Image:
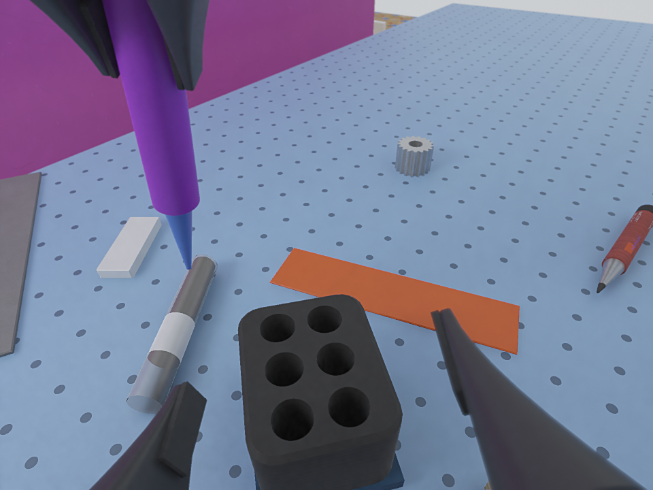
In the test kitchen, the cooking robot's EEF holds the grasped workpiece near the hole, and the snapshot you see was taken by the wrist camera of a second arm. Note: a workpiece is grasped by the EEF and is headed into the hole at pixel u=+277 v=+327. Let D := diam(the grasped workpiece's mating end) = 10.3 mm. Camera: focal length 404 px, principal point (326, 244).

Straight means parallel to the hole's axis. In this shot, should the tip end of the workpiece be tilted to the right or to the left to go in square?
It should be tilted to the right.
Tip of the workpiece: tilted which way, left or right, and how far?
5° to the left
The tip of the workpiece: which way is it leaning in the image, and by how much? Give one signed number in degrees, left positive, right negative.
5°
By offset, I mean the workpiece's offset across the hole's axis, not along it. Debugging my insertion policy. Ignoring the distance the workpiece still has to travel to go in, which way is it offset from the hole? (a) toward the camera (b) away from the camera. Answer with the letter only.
b
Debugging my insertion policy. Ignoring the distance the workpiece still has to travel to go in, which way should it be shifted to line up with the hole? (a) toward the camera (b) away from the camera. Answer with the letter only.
a
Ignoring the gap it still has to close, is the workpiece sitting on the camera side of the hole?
No
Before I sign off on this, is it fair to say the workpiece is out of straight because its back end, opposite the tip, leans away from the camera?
No
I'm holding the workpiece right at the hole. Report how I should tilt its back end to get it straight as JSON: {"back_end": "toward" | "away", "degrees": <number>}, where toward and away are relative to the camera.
{"back_end": "away", "degrees": 9}
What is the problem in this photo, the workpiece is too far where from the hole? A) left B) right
A
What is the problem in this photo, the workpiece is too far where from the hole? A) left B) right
A
